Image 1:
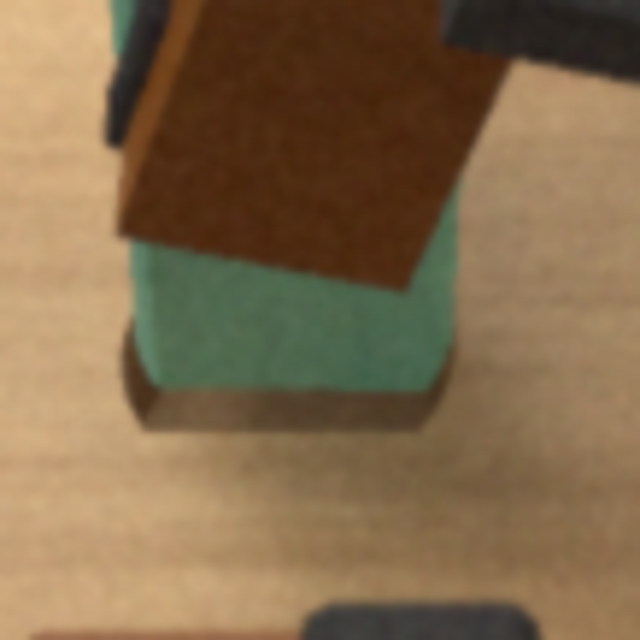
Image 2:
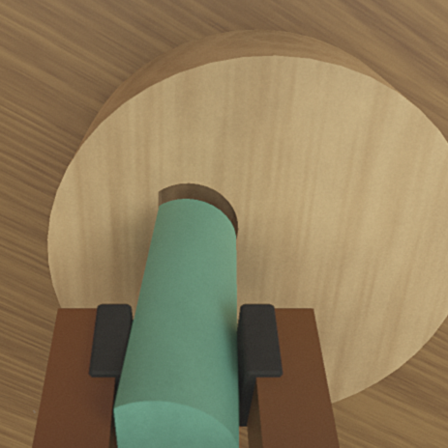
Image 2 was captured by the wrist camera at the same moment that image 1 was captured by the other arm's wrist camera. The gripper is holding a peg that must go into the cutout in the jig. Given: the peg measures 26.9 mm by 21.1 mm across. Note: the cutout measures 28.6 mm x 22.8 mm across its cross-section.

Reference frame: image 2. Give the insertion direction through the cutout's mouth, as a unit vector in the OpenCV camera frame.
[0.02, -0.47, 0.88]

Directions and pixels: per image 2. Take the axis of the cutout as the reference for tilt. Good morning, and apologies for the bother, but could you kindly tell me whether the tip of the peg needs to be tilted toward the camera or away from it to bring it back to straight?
Away

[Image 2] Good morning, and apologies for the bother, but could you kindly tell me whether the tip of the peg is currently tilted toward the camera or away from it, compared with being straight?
Toward

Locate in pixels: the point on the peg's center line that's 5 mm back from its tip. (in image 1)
[294, 278]

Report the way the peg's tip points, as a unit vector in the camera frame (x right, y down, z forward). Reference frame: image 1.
[-0.10, 0.63, 0.77]

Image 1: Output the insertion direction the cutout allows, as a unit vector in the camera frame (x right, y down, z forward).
[-0.04, 0.67, 0.74]

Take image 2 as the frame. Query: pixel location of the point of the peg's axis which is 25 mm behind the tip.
[180, 299]

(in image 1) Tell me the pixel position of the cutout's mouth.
[288, 350]

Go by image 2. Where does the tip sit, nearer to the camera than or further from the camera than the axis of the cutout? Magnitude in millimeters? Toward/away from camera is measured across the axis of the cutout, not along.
0.9 mm further

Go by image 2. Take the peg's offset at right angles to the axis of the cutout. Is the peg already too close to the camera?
No

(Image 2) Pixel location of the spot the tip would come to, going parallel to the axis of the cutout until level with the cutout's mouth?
[187, 231]

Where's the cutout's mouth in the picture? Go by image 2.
[188, 228]

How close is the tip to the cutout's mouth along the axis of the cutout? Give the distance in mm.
5.4 mm

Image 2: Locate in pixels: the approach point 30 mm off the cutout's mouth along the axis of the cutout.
[185, 290]

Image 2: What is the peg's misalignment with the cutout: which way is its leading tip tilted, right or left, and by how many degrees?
Right, 3 degrees

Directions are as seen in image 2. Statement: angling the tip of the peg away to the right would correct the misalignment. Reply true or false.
false

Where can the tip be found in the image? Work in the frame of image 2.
[187, 241]

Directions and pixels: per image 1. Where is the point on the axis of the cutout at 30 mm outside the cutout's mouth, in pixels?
[262, 123]

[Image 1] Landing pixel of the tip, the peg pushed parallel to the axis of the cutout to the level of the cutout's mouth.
[299, 350]

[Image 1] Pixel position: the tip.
[295, 312]

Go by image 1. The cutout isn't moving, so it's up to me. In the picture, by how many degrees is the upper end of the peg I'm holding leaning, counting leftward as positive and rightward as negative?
-3°

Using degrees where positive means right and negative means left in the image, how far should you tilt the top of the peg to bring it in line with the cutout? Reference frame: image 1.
-3°

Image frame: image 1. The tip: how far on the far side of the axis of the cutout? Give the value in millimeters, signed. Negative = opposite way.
-0.2
